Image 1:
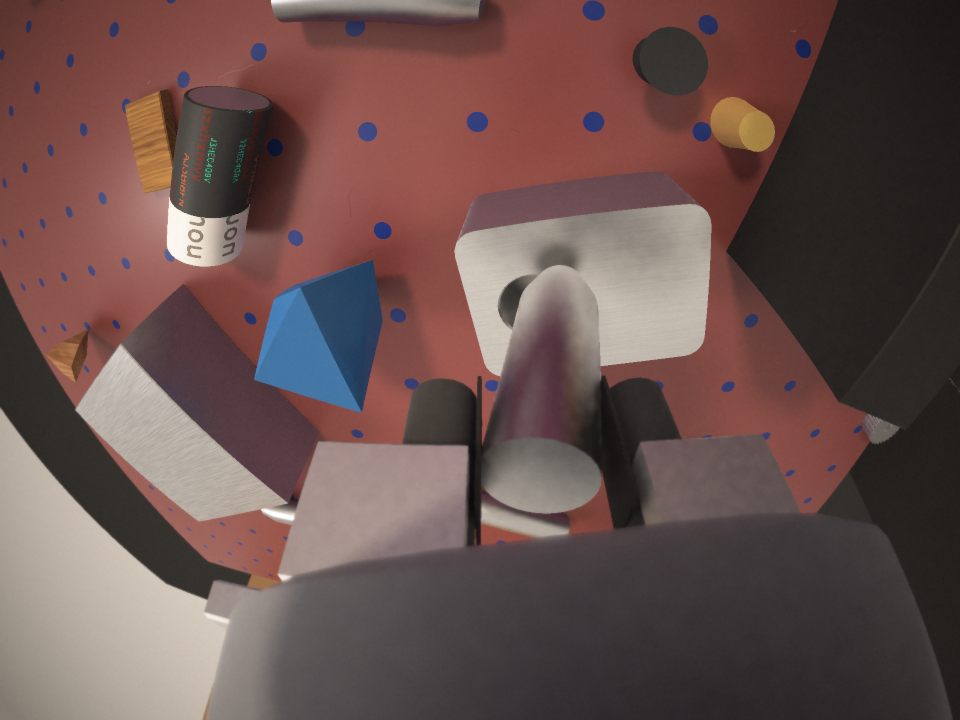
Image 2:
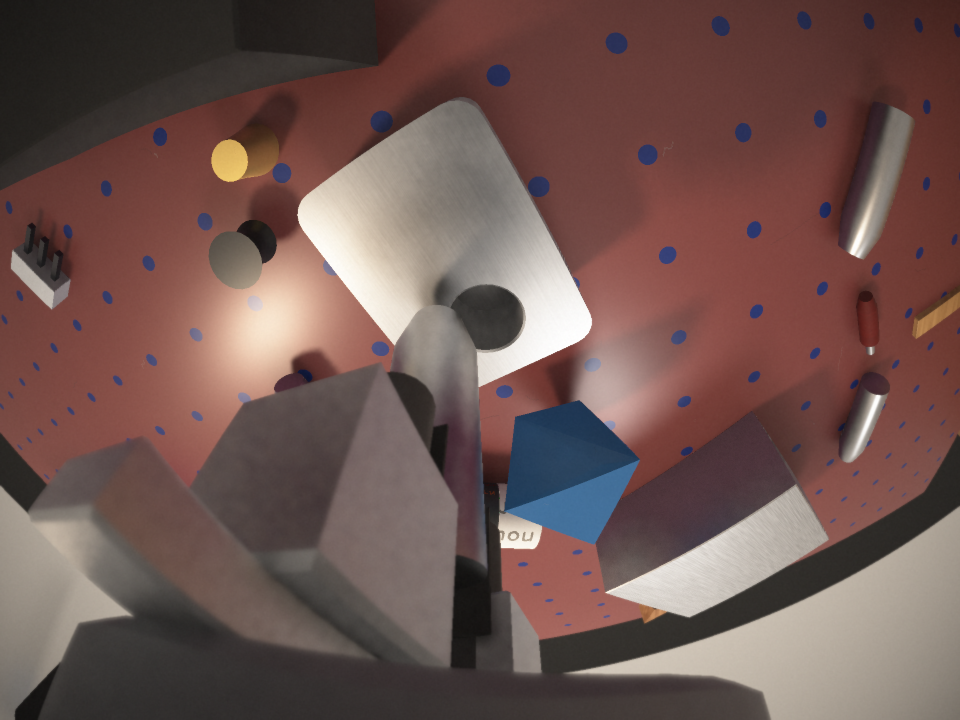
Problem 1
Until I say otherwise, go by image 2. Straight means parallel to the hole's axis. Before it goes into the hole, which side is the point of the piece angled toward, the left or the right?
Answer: It's angled toward the left.
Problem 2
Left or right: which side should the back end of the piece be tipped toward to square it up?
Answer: Left
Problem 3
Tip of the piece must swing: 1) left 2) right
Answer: 2
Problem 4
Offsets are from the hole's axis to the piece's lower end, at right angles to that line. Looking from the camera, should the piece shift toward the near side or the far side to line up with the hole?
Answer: Far side
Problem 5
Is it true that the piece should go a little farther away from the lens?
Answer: Yes
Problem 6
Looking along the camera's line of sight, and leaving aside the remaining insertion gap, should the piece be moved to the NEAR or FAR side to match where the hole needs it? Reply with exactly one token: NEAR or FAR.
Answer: FAR
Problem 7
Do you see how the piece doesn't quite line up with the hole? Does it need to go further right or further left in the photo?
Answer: It needs to go further right.
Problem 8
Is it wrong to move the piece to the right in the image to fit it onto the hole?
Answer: No
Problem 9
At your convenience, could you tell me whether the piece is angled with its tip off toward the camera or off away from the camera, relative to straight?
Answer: Toward
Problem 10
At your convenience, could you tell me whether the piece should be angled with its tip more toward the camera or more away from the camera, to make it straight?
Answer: Away
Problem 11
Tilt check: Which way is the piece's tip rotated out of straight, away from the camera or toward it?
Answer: The tip is rotated 6° toward the camera.
